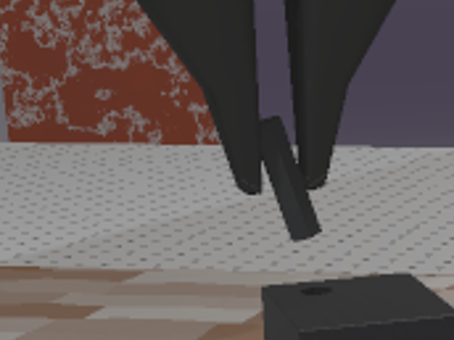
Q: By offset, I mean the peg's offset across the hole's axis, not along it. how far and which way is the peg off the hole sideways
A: 2 mm left
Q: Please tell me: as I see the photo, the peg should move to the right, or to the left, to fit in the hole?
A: To the right
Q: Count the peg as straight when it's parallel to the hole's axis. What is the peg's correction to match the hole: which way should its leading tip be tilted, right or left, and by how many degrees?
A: Left, 16 degrees
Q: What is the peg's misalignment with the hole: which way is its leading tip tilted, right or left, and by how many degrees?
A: Right, 16 degrees
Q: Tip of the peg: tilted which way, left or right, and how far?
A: 16° to the right
